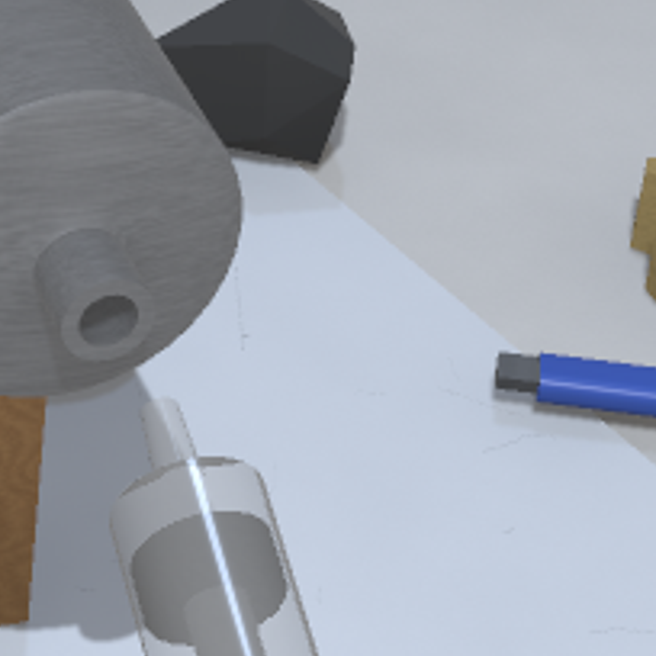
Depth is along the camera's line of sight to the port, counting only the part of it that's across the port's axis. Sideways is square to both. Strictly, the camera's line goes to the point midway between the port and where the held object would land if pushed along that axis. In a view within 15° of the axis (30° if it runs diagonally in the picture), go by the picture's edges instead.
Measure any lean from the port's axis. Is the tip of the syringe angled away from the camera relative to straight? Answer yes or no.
no

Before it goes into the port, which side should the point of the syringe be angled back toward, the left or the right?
It should be angled back toward the left.

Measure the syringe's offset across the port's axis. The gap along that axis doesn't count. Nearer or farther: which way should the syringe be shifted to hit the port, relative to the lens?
Farther

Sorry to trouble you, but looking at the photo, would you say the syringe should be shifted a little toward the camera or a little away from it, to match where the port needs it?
away
